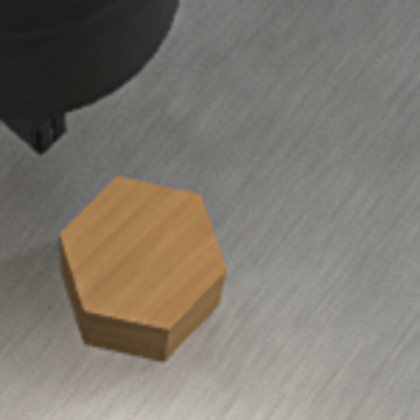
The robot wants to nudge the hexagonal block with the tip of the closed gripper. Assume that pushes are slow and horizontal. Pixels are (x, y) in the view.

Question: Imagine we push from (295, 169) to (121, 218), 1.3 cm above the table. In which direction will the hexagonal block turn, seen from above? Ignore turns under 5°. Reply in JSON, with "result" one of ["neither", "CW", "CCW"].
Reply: {"result": "CCW"}

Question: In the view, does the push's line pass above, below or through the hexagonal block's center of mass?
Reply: Above it

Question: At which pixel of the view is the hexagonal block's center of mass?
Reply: (141, 270)

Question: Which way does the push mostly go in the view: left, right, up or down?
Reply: left
